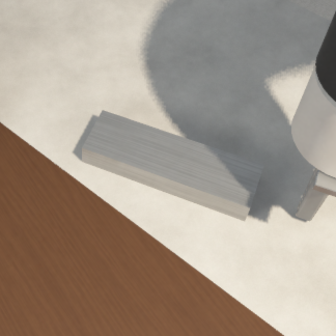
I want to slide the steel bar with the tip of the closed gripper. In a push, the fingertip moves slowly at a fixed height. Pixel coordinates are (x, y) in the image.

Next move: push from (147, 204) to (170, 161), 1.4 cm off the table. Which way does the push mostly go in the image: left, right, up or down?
up

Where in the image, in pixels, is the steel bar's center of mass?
(170, 163)

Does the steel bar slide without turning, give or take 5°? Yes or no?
Yes
